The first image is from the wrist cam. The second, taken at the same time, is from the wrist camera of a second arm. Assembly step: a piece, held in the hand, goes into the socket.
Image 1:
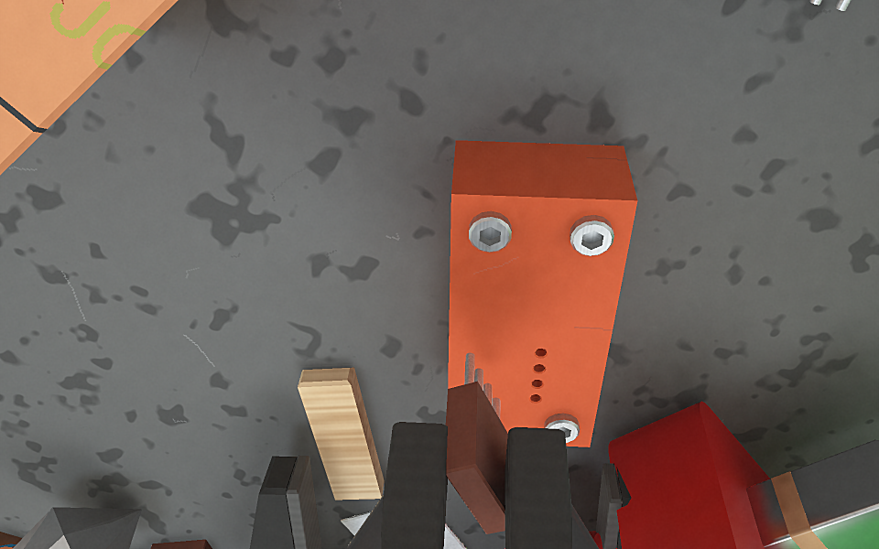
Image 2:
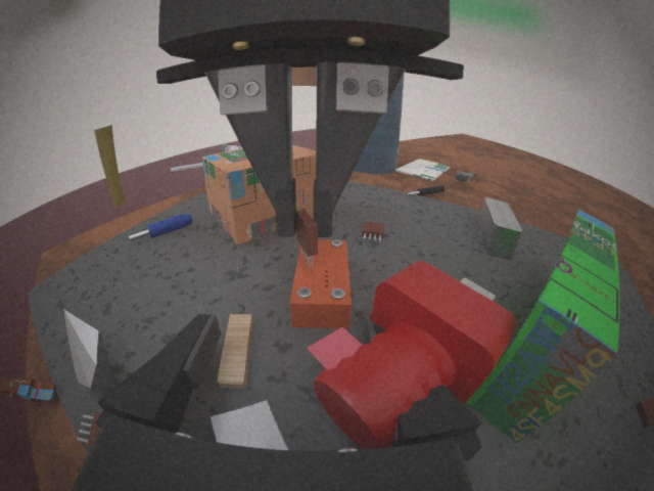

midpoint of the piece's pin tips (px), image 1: [483, 378]
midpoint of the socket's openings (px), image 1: [538, 376]
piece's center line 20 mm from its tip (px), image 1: [481, 489]
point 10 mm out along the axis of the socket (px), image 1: [540, 424]
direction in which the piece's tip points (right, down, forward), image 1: [0.05, -0.65, 0.76]
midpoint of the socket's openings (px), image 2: [326, 278]
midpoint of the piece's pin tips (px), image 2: [307, 260]
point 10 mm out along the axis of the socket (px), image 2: [326, 260]
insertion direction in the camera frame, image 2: [-0.02, 0.85, 0.52]
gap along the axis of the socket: 6.0 mm
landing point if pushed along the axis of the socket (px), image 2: [307, 271]
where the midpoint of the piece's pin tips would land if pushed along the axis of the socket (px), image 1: [483, 351]

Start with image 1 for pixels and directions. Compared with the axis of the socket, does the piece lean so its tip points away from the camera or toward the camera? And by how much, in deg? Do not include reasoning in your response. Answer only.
toward, 1.2 deg

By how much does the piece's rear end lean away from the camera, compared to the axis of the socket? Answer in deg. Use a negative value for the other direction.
1.2

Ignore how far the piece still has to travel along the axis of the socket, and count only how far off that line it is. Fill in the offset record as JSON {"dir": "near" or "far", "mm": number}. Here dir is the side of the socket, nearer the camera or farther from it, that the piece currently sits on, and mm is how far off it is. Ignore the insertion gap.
{"dir": "near", "mm": 5.8}

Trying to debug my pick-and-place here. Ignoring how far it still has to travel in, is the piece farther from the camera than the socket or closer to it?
Closer

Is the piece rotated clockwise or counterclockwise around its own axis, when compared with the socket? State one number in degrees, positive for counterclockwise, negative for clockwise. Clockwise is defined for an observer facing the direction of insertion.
24.0

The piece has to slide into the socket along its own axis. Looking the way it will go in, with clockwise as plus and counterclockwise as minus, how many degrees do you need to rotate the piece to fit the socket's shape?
+24.0°

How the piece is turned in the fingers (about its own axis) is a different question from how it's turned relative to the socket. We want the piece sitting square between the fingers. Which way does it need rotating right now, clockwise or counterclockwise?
It needs rotating clockwise, by 24.0°.

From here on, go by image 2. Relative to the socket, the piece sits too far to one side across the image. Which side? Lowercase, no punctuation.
left

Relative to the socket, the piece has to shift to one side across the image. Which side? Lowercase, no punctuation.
right

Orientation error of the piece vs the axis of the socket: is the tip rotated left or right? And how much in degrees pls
right, 0.1 deg
